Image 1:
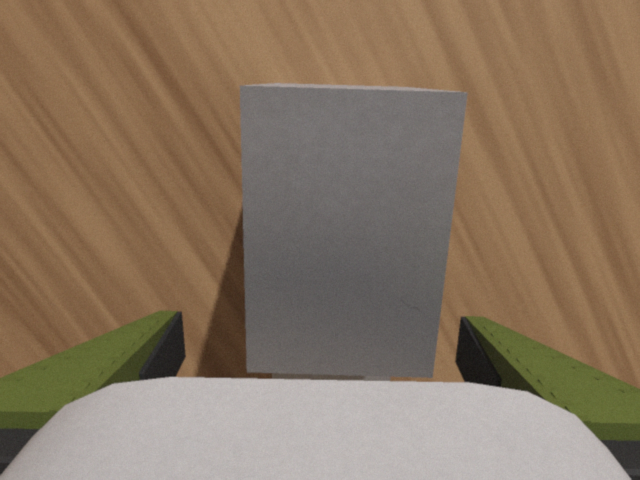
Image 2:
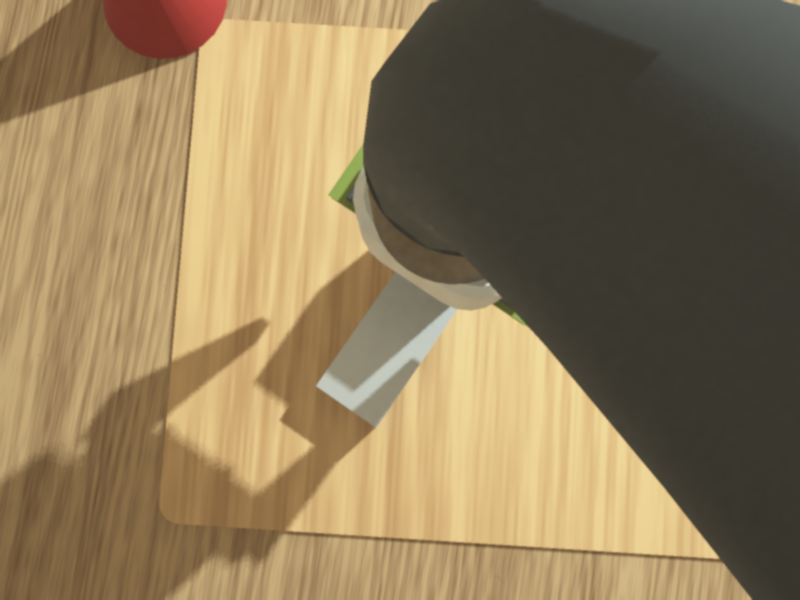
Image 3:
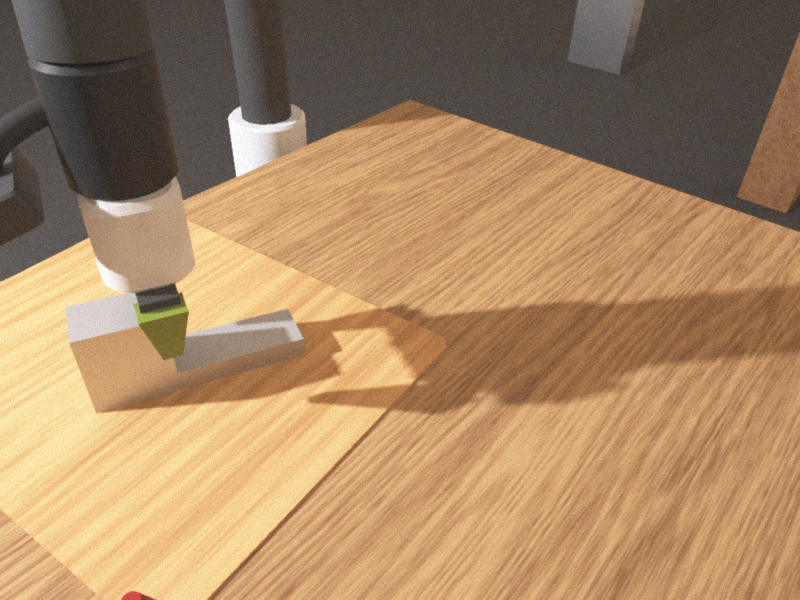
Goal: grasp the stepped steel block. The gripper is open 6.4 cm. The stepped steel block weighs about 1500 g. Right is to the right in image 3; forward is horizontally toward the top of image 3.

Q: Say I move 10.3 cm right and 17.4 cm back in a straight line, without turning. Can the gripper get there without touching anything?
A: No
